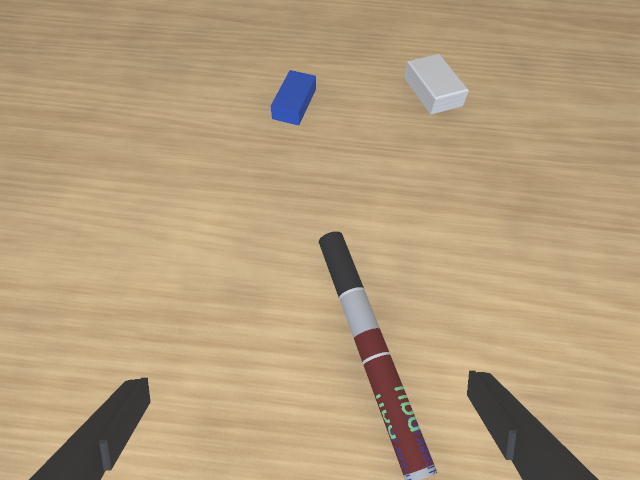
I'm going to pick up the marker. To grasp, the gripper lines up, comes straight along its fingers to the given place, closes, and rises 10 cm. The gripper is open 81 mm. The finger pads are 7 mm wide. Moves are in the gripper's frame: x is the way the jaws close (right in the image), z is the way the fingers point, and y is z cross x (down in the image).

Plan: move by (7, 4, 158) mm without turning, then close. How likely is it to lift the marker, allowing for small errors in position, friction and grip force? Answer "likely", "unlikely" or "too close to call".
too close to call

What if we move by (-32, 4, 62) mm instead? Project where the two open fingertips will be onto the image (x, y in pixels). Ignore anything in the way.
(127, 305) and (331, 302)

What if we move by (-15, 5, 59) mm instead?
(167, 309) and (373, 306)
